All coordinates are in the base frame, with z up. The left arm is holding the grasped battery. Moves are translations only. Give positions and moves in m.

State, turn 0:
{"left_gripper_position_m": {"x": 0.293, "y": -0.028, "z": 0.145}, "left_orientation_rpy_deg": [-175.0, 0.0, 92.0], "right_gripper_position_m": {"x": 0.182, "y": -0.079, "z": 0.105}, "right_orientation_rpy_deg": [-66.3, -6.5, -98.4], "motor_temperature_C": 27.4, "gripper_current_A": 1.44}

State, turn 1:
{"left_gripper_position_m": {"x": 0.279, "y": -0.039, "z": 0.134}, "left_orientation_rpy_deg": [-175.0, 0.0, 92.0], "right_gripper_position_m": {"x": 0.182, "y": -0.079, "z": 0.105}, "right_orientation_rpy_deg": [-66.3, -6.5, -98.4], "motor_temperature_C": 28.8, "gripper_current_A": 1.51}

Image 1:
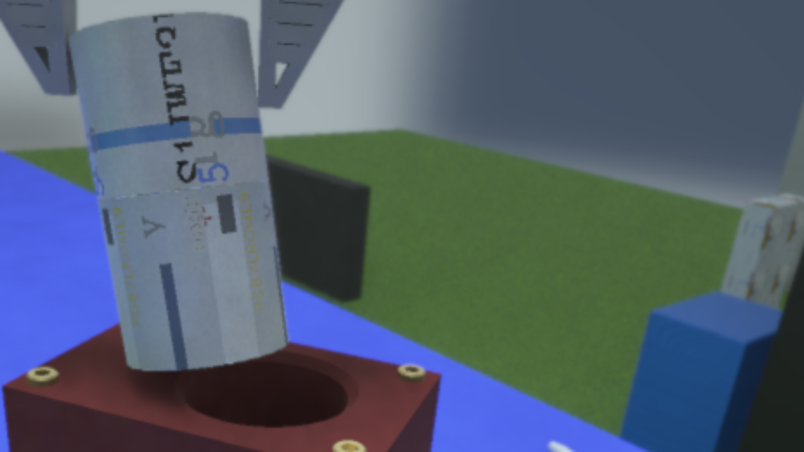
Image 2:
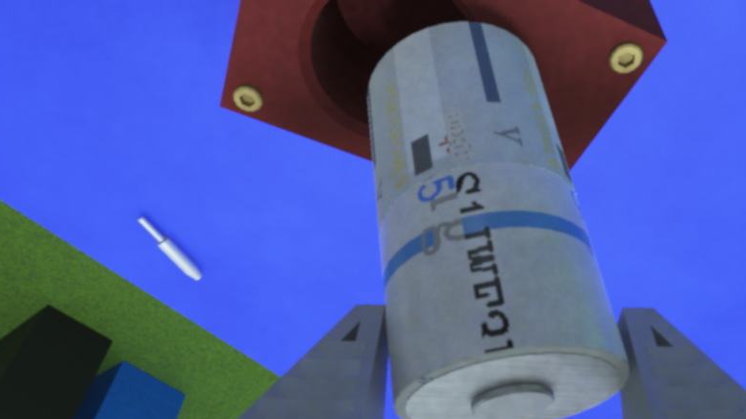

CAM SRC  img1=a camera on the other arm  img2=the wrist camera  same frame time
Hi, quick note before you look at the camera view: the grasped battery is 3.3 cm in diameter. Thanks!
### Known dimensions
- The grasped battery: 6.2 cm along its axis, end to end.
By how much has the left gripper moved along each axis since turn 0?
{"x": -0.014, "y": -0.011, "z": -0.011}
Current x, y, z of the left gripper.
{"x": 0.279, "y": -0.039, "z": 0.134}
